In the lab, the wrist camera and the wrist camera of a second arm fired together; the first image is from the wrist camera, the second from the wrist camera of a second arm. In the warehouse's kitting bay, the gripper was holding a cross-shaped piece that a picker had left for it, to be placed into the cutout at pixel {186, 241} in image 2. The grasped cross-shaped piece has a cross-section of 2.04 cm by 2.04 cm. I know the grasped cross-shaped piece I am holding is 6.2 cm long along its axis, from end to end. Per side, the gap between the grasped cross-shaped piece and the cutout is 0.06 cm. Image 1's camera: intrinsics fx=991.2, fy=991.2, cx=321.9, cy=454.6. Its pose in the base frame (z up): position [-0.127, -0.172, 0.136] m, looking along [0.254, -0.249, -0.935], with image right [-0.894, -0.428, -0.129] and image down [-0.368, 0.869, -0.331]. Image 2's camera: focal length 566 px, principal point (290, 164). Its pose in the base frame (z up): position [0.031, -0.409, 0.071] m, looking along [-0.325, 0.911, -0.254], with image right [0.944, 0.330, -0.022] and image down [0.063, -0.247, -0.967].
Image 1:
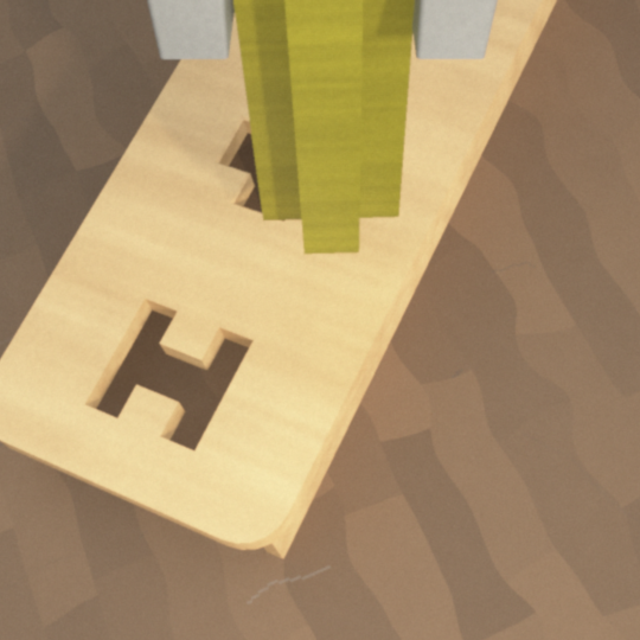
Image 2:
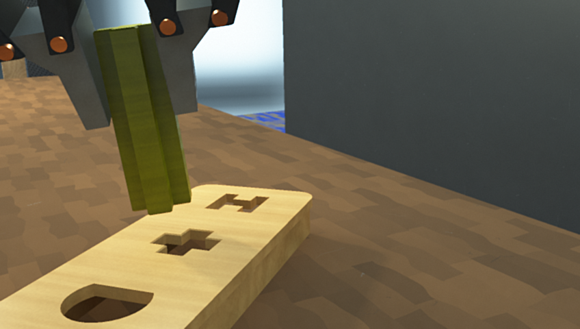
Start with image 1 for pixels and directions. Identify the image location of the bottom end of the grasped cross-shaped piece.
(330, 198)

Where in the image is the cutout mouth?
(286, 158)

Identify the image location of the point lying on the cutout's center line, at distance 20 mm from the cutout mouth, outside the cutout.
(264, 75)

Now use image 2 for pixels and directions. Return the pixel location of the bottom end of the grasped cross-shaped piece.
(163, 203)

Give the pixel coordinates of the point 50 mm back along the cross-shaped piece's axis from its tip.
(134, 63)

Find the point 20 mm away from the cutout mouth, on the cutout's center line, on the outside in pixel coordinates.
(181, 184)

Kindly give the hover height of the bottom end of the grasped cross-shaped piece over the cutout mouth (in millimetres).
8.9 mm

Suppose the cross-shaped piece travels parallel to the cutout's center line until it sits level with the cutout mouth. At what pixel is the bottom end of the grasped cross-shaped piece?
(165, 227)

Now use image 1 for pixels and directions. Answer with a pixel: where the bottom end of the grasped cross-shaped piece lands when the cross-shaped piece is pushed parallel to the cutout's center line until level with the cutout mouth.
(337, 230)

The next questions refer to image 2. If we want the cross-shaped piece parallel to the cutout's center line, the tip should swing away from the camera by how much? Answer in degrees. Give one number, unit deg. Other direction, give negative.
-2

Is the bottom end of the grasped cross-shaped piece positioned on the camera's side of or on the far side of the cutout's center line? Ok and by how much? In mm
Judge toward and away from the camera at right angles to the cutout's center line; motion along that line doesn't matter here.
Far side, 15.5 mm

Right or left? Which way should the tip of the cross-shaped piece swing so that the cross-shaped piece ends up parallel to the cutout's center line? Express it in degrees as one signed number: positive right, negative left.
-6

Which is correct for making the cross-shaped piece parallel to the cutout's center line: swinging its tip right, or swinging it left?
Left

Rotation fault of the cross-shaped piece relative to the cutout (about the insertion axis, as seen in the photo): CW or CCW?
CCW

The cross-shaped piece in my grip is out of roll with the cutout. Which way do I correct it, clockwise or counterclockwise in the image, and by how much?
Clockwise, by 27°.

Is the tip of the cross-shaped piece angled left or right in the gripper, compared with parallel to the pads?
Left

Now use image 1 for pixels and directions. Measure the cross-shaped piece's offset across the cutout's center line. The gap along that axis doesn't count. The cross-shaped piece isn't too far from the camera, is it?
No, it isn't.

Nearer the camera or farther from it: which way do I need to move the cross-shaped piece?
Farther from it.

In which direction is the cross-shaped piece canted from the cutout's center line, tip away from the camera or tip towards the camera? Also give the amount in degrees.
Towards, 1°
